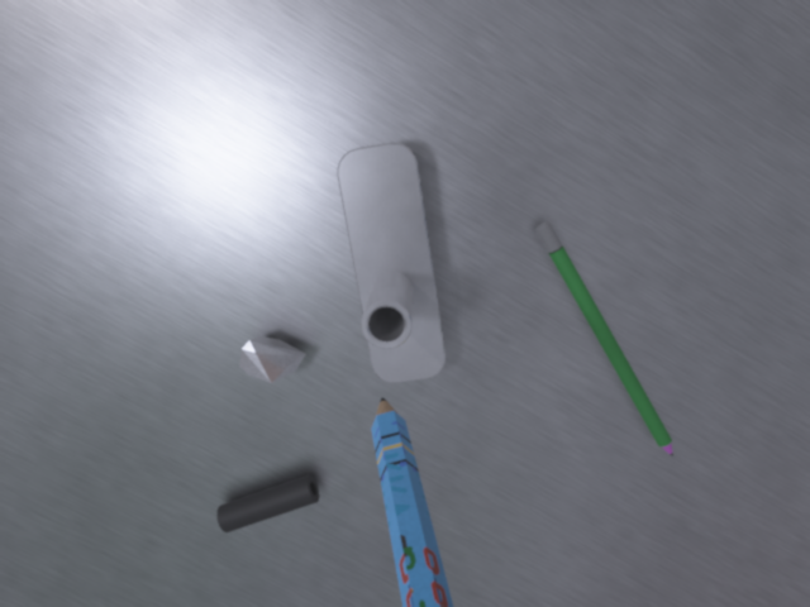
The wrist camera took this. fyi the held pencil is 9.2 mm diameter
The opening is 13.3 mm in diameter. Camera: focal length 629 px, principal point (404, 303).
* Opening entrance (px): (386, 325)
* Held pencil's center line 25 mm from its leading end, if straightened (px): (376, 441)
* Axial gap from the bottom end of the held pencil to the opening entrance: 58 mm
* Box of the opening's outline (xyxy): [368, 307, 404, 342]
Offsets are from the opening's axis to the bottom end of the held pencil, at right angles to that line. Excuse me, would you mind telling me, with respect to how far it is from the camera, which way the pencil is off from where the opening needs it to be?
Too far from the camera
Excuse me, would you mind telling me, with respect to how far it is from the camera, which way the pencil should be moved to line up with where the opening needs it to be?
Nearer the camera
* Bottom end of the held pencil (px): (382, 398)
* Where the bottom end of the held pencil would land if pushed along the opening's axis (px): (391, 334)
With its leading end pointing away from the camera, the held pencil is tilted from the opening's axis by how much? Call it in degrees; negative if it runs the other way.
-10.8
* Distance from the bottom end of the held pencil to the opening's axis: 4 mm
